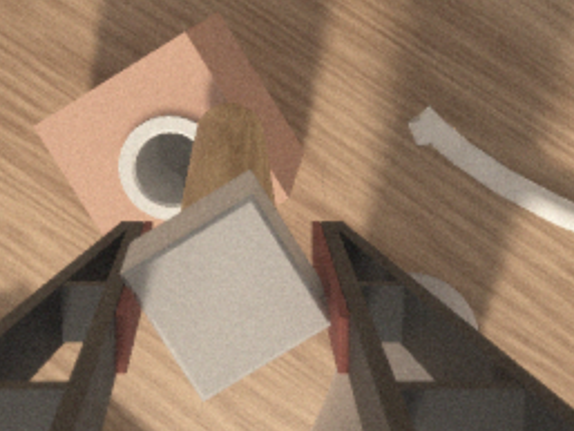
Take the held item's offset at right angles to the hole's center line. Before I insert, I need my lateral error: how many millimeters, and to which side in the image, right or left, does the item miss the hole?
12 mm, right

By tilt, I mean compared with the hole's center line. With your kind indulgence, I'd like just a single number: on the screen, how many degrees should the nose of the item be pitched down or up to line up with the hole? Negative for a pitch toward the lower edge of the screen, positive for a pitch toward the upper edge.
+2°

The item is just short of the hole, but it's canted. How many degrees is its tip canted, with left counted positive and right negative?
+8°

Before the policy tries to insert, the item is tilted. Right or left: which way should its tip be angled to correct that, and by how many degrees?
Right, 8 degrees

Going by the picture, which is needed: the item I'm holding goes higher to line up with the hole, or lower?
lower

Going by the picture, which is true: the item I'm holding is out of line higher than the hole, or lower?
higher
